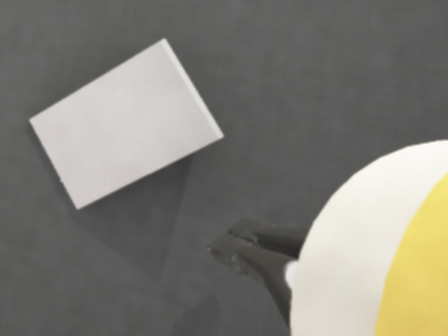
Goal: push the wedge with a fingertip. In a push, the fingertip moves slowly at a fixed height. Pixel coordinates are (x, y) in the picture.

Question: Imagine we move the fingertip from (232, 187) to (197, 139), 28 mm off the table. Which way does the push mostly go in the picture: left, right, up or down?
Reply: up

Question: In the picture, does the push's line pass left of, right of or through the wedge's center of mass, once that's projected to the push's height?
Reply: Right of it

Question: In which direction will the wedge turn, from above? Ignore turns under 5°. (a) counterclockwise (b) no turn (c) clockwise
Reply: a
